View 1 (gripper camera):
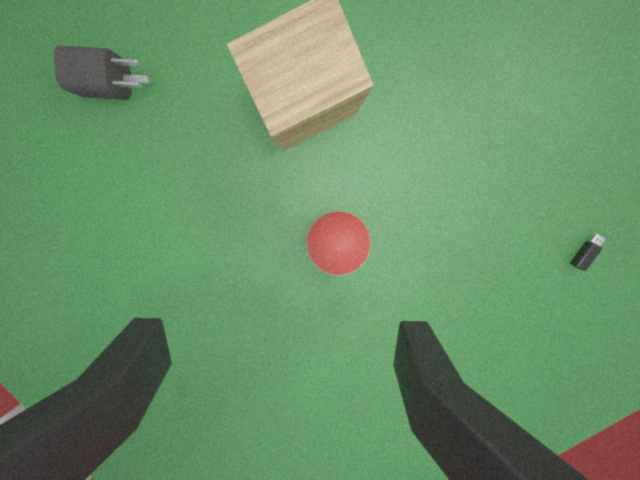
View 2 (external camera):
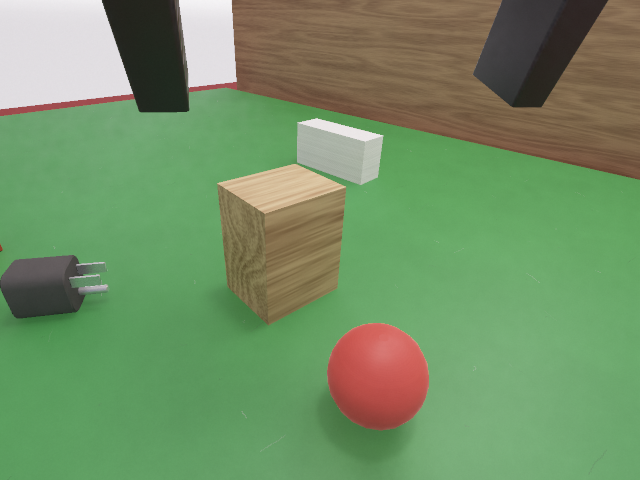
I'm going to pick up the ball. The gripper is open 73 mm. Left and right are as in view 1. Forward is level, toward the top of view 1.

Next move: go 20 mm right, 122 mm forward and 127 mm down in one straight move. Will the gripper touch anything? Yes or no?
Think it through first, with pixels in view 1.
Path of the gripper's tip: (282, 343) to (329, 69)
Height above the table: 138 mm to 11 mm
After 128 mm, a finger hits the wooden block at (254, 94).
Answer: Yes
